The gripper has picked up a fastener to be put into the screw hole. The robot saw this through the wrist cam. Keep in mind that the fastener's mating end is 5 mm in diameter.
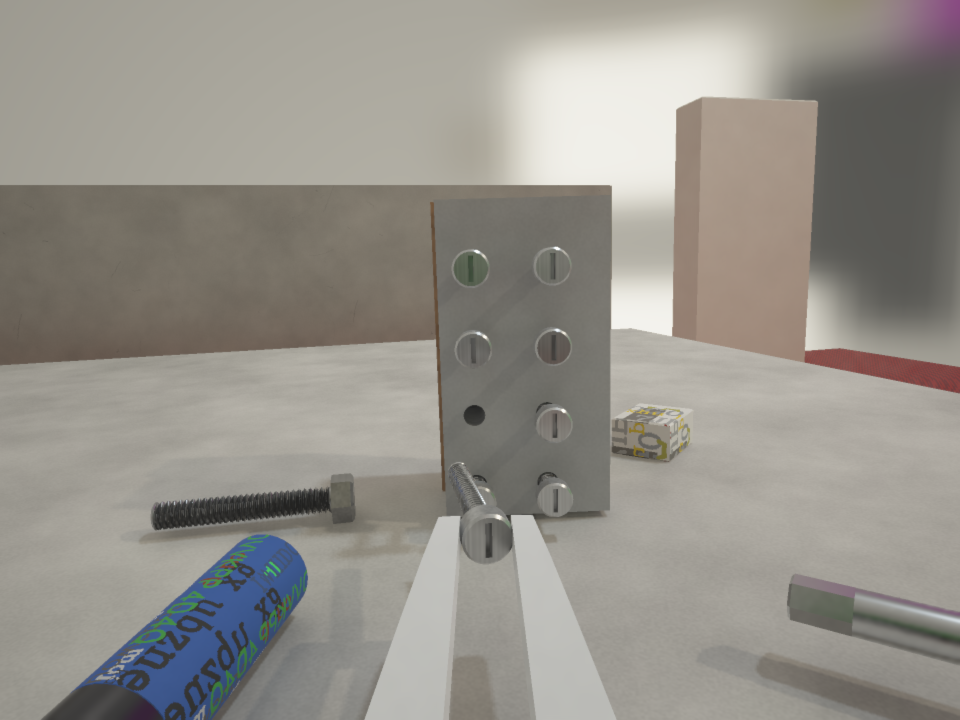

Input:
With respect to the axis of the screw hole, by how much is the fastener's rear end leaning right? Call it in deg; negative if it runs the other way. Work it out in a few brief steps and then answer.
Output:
Tip at (457, 471)
30 mm back along its center line: (482, 526)
If it were straight, that would be at (458, 526)
The difference has a component of 24.3 px right
At about 5.4 px/mm, that's 24.3 / 5.4 = 4.5 mm
Its rear end leans asin(4.5 / 30) = 9° that way, so its tip points left
So: 9

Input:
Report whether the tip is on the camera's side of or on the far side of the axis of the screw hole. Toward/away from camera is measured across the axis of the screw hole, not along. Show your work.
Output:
Tip at (457, 471), screw hole at (474, 415)
Gap along the axis ≈ 29.7 mm
Pushed straight in, it lands at (457, 436)
Its miss has a component of 19.8 px away from the camera
Scale that way ≈ 3.46 px/mm
Offset = 19.8 / 3.46 = 5.7 mm
So: far side

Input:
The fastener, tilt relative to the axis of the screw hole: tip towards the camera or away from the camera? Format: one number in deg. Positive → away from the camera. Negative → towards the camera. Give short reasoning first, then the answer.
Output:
Tip at (457, 471)
30 mm back along its center line: (482, 526)
If it were straight, that would be at (458, 526)
The difference has a component of 2.3 px away from the camera
At about 5.11 px/mm, that's 2.3 / 5.11 = 0.5 mm
Its rear end leans asin(0.5 / 30) = 1° that way, so its tip points towards the camera
So: -1

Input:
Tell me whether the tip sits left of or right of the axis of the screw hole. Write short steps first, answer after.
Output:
Tip at (457, 471), screw hole at (474, 415)
Gap along the axis ≈ 29.7 mm
Pushed straight in, it lands at (457, 436)
Its miss has a component of 17.8 px left
Scale that way ≈ 3.57 px/mm
Offset = 17.8 / 3.57 = 5.0 mm
So: left

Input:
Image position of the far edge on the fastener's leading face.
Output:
(458, 481)

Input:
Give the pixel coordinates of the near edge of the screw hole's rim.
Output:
(473, 405)

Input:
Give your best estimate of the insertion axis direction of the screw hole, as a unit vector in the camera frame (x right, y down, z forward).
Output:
[-0.04, -0.15, 0.99]
